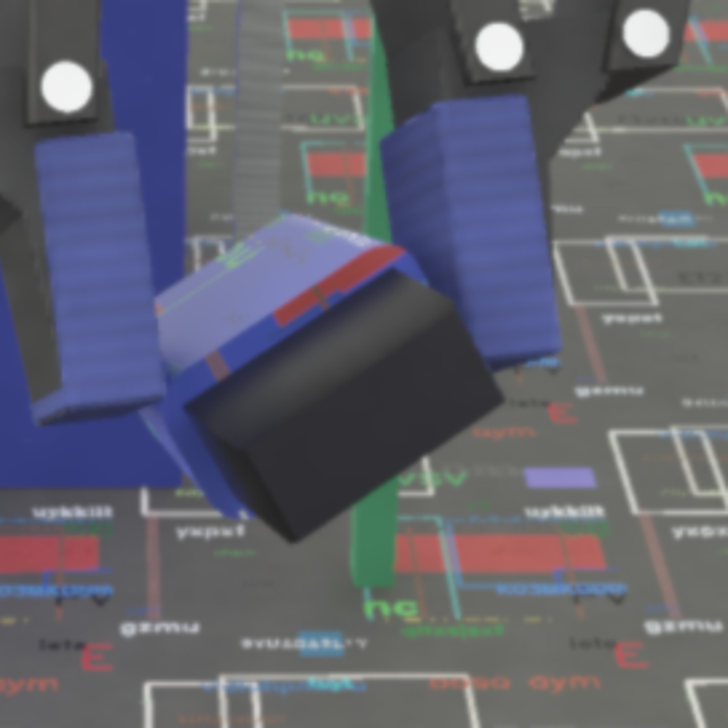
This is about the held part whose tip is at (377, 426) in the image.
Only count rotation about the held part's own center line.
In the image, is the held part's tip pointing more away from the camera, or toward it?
Toward

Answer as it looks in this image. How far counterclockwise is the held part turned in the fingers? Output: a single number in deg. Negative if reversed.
+26.2

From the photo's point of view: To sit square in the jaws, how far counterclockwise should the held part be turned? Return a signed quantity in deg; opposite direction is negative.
-26.2
